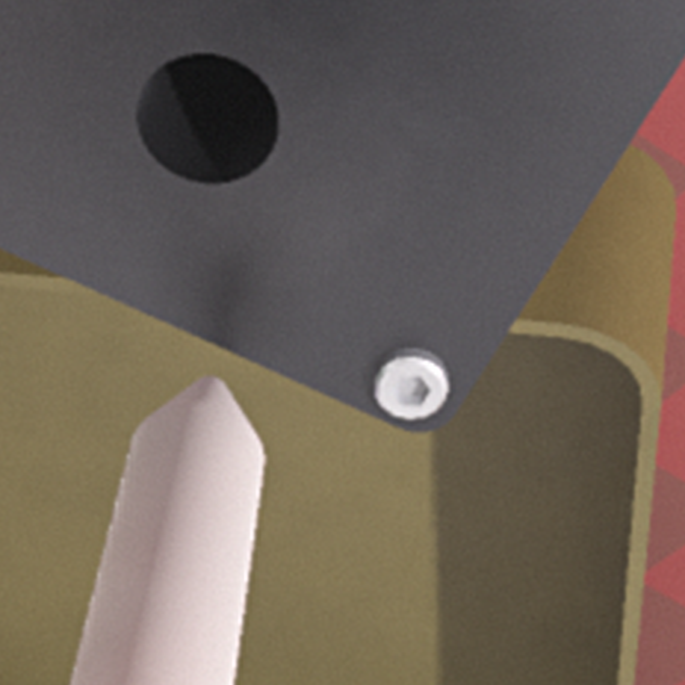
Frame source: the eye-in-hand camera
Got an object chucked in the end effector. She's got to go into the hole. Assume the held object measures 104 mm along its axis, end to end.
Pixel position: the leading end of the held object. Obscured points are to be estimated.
(210, 389)
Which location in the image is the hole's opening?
(208, 119)
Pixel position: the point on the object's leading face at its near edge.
(213, 376)
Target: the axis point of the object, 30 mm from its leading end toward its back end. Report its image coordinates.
(167, 608)
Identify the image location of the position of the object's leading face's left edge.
(194, 385)
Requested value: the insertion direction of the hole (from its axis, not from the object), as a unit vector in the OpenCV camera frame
[-0.01, -0.47, 0.88]
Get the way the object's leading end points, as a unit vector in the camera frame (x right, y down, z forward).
[-0.02, -0.50, 0.87]
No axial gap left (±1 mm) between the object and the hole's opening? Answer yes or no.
no
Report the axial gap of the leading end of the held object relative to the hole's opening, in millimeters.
3.8 mm
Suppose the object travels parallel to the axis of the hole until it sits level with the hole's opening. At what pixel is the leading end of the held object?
(215, 367)
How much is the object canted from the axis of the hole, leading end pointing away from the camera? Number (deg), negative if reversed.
-2
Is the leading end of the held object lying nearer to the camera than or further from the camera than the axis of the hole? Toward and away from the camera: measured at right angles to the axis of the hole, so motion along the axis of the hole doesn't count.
further
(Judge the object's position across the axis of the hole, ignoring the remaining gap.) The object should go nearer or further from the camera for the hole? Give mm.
Nearer, 24.6 mm.
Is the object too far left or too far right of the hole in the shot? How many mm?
Right, 6.4 mm
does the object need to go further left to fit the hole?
yes
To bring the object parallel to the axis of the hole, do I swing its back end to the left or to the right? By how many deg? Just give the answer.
left, 1°
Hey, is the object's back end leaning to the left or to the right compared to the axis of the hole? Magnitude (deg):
right, 1°
